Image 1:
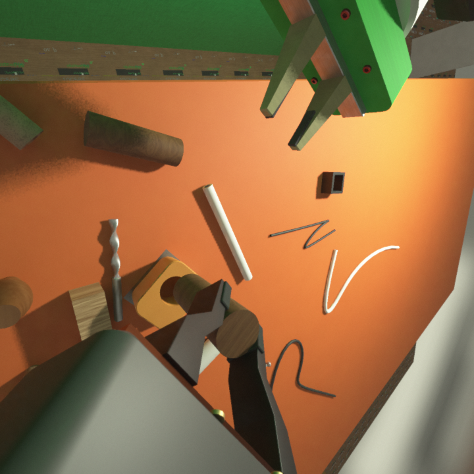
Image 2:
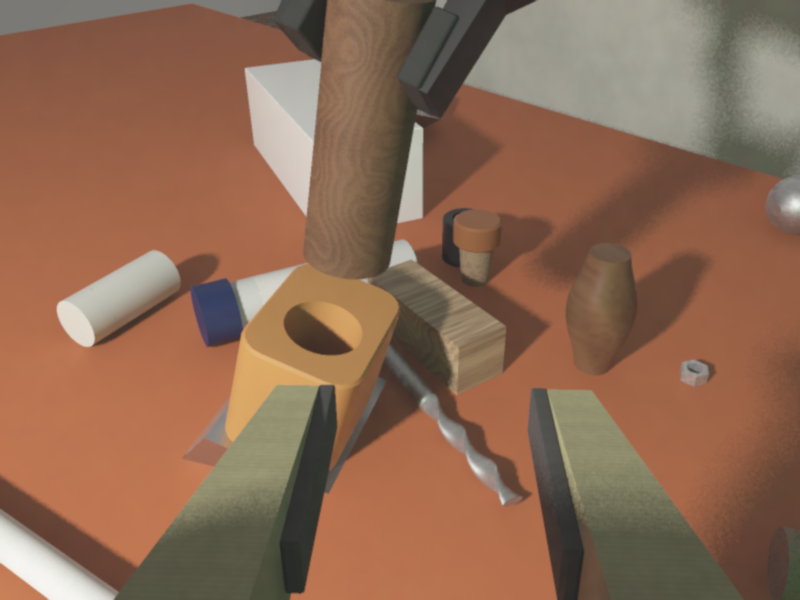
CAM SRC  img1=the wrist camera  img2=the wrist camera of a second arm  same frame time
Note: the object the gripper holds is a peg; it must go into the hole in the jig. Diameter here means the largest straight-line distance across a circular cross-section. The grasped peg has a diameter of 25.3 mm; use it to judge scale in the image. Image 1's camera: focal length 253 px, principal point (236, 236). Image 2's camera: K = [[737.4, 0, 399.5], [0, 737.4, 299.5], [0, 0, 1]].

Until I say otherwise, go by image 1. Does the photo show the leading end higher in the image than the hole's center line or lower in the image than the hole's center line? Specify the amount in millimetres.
higher, 8.2 mm
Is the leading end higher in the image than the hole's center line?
yes
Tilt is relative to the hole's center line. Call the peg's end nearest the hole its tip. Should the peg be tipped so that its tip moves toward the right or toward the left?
Its tip should move toward the right.
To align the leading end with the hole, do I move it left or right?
left
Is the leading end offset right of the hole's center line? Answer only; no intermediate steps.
yes
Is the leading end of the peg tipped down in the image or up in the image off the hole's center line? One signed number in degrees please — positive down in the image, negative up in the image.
-6
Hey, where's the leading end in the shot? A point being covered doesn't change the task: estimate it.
(189, 290)
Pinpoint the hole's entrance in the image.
(175, 291)
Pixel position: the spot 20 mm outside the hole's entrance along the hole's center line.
(180, 296)
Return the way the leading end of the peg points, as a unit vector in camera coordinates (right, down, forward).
[-0.50, -0.12, 0.86]
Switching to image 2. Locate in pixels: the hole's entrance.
(323, 327)
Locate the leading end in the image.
(347, 255)
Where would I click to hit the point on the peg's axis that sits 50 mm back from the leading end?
(370, 85)
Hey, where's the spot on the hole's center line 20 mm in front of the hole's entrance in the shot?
(336, 280)
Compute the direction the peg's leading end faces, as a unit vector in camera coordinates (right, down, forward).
[-0.16, 0.82, 0.55]
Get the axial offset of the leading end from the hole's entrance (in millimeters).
36.0 mm
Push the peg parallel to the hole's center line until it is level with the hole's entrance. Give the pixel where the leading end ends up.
(322, 345)
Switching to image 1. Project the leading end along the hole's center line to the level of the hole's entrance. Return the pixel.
(178, 281)
